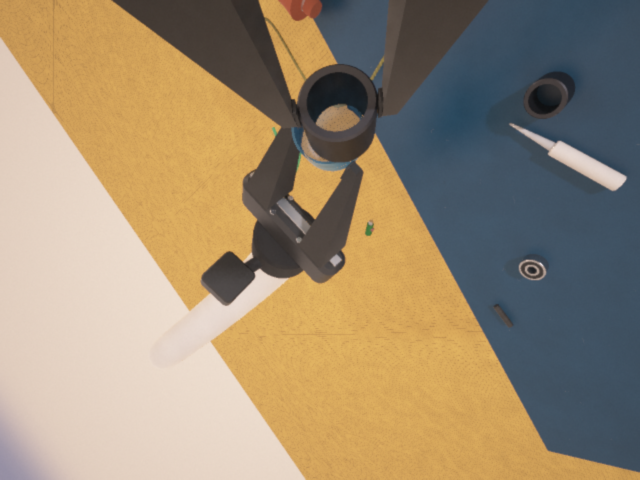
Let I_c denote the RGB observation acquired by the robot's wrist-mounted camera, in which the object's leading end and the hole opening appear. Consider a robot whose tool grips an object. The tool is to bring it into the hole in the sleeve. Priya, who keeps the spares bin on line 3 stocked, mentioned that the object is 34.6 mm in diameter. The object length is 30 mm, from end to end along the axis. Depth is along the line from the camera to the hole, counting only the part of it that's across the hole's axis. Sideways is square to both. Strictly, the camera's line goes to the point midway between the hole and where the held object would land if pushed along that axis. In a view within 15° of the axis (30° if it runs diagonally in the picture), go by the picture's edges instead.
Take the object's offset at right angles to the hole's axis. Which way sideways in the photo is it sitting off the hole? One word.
right

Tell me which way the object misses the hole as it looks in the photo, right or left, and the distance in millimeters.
Right, 5.8 millimeters

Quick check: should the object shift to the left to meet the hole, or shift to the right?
It should shift to the left.

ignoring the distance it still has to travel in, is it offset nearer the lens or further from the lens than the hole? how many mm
nearer the lens, 4.5 mm

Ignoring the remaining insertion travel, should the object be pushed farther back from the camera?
Yes.

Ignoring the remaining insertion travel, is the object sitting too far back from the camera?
No.

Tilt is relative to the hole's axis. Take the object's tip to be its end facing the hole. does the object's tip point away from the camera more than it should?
no

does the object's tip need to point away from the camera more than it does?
yes

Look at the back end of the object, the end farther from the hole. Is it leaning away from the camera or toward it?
Away

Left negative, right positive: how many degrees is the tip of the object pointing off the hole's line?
-5°
